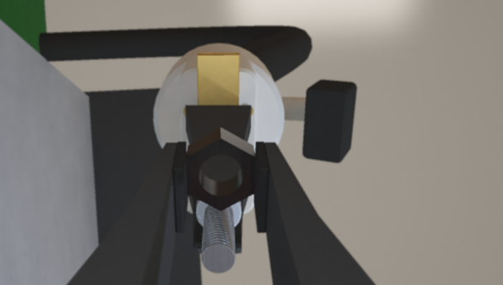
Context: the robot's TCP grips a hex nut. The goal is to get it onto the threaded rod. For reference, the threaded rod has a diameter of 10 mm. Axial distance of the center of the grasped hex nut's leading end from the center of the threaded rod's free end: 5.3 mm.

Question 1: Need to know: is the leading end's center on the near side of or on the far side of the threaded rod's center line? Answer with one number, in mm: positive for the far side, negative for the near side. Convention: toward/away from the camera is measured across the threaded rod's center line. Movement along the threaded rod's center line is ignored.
-31.2
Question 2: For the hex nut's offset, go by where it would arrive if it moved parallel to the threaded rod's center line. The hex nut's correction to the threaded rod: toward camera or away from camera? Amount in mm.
Away from camera, 31.2 mm.
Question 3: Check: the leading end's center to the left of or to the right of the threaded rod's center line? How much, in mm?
0.4 mm right
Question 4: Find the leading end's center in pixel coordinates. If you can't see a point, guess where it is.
(220, 162)
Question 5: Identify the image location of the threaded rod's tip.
(218, 259)
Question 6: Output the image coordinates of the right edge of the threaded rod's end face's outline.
(235, 259)
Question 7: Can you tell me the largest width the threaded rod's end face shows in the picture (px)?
34
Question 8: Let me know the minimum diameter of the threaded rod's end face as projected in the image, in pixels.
29
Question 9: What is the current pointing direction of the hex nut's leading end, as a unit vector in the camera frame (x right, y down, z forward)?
[0.01, -0.38, 0.92]
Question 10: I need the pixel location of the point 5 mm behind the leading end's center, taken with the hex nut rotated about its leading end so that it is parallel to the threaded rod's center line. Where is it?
(220, 169)
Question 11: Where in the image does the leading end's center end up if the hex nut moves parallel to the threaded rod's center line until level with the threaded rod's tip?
(220, 155)
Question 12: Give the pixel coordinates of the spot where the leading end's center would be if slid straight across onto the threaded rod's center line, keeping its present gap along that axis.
(218, 269)
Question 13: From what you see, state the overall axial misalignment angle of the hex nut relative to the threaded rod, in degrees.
1
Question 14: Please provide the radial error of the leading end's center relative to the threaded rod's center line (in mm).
31.2
